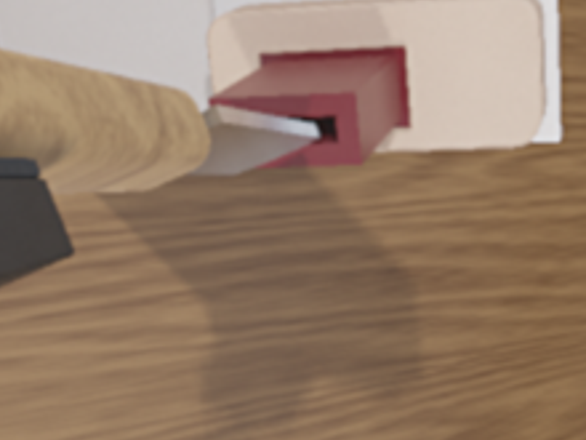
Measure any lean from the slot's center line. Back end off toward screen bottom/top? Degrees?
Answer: Toward screen top, 15°

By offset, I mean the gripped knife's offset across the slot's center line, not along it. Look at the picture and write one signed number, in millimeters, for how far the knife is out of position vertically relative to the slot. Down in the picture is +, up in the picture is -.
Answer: +2.5 mm

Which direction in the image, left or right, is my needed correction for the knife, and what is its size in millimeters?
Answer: Left, 1.3 mm

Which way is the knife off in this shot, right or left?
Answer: It's off to the right.

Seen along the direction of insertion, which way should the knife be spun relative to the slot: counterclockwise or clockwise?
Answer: It should be spun clockwise.

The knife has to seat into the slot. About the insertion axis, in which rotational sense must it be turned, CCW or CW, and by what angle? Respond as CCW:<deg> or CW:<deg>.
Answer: CW:21

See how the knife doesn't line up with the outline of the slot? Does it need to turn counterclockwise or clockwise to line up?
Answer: clockwise
